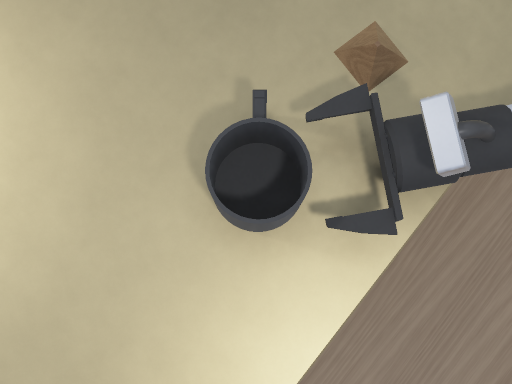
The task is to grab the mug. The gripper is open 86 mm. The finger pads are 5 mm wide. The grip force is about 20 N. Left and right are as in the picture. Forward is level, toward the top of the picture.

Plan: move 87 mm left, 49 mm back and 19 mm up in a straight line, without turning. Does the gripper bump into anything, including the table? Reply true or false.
true
